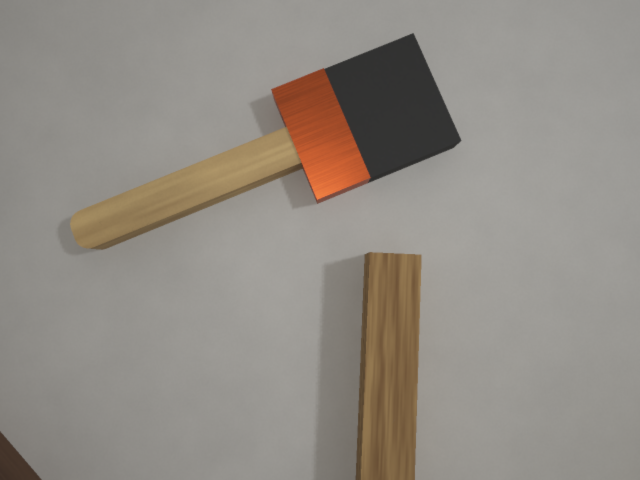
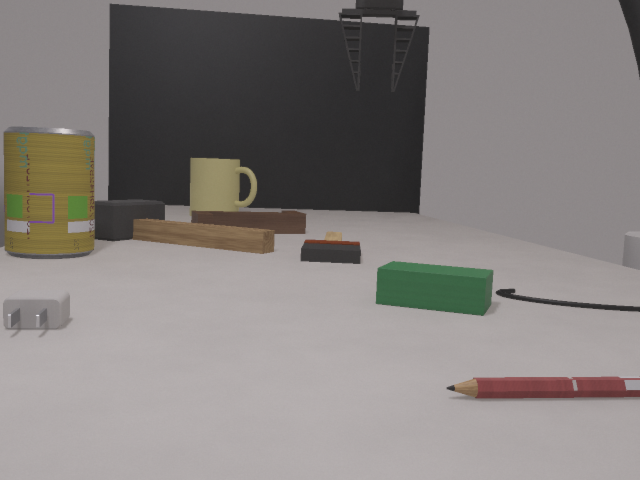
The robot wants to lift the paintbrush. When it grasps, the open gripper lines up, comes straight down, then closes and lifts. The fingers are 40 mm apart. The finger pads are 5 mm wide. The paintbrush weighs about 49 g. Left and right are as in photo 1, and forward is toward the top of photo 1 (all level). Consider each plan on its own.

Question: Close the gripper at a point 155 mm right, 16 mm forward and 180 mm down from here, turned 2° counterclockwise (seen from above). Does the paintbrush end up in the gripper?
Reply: Yes.

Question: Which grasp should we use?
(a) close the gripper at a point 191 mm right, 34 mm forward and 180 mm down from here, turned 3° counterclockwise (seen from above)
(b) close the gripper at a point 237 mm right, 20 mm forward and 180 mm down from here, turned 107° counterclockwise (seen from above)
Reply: (a)

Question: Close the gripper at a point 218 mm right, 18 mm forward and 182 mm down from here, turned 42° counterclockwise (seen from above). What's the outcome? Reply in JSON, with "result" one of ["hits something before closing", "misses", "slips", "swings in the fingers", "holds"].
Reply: {"result": "hits something before closing"}

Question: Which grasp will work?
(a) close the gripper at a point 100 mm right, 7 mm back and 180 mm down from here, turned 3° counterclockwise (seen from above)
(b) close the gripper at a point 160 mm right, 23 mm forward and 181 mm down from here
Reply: (b)

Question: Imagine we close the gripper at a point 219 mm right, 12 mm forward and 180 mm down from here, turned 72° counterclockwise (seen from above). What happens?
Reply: A finger catches its edge, and pushes it aside.

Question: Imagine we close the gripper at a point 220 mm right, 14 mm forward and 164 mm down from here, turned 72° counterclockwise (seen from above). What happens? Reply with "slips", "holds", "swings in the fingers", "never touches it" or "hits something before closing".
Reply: never touches it

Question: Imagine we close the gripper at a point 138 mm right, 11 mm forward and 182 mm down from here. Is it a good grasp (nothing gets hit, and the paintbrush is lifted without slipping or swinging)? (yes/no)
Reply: yes

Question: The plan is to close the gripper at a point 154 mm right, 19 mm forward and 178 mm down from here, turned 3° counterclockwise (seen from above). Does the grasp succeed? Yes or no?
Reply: Yes

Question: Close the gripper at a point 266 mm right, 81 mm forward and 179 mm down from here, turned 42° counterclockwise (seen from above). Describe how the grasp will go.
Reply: A finger catches its edge, and pushes it aside.

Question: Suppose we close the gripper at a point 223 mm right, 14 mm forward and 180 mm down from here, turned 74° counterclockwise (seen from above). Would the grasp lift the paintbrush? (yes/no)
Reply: no
